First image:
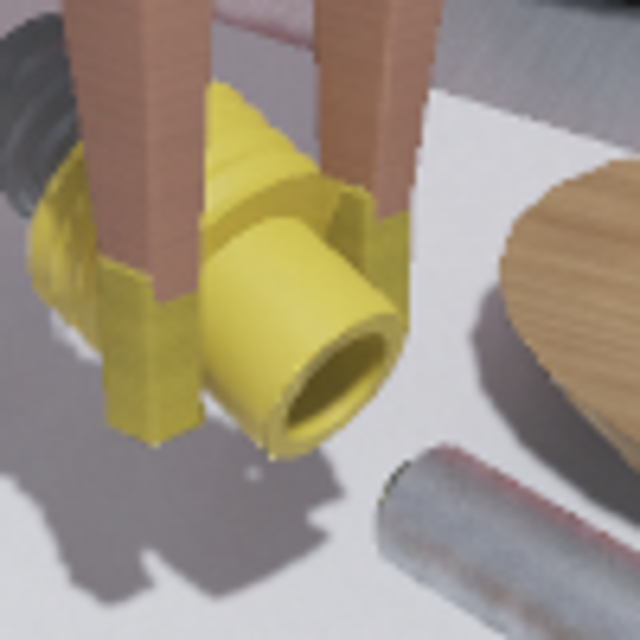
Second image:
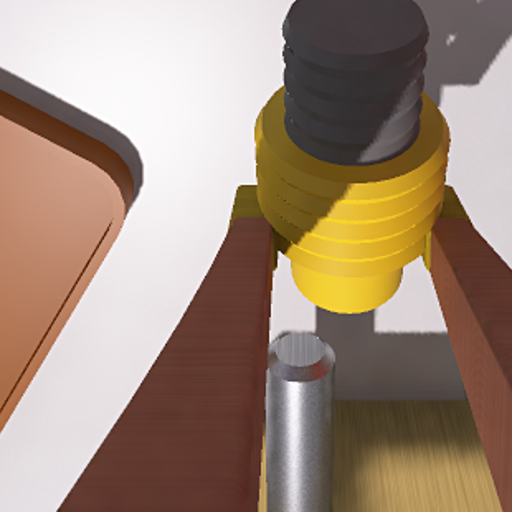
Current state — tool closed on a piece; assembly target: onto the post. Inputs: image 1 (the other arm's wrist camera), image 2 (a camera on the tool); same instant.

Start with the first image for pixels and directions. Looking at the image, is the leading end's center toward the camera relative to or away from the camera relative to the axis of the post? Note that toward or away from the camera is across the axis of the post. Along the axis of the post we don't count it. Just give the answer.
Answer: away
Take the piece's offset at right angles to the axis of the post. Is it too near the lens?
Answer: No
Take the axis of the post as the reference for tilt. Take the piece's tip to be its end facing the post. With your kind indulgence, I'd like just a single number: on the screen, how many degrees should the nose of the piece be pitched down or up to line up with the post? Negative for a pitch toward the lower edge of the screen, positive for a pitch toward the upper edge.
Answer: +12°
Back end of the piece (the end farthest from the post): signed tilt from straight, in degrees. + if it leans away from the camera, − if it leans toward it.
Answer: -10°
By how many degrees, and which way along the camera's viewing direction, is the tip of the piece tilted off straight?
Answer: 10° away from the camera
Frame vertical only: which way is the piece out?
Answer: Toward the top
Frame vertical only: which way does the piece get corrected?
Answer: Toward the bottom
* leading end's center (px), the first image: [336, 387]
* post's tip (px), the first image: [408, 495]
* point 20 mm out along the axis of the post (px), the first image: [270, 411]
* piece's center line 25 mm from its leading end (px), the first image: [190, 246]
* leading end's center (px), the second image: [346, 267]
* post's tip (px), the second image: [300, 348]
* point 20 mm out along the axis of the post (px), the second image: [300, 259]
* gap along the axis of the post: 0.0187 m
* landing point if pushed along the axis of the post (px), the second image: [344, 351]
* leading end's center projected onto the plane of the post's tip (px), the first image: [465, 462]
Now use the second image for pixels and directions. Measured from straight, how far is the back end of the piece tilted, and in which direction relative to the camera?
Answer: 16°, toward the camera
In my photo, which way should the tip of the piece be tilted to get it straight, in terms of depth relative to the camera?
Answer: Toward the camera
